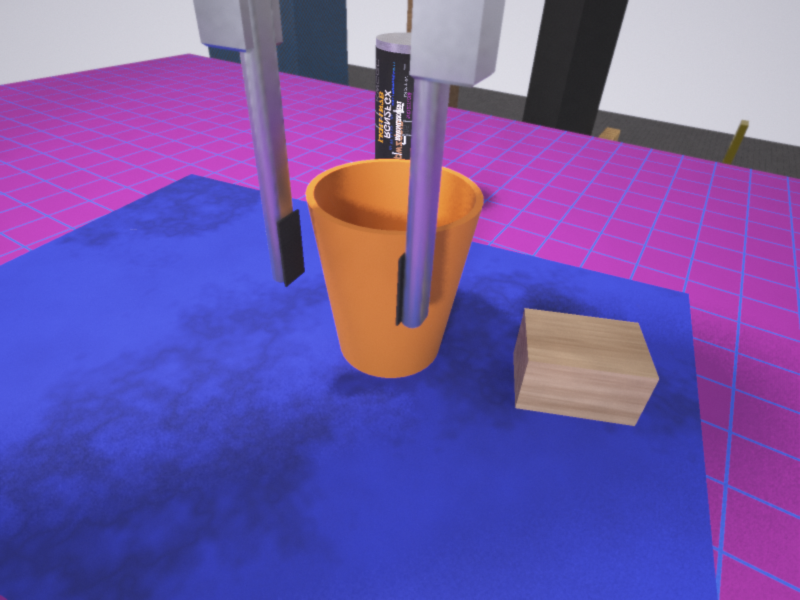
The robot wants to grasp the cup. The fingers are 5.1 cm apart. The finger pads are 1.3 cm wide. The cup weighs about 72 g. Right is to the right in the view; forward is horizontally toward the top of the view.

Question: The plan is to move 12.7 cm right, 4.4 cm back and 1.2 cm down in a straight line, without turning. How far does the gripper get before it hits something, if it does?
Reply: All the way
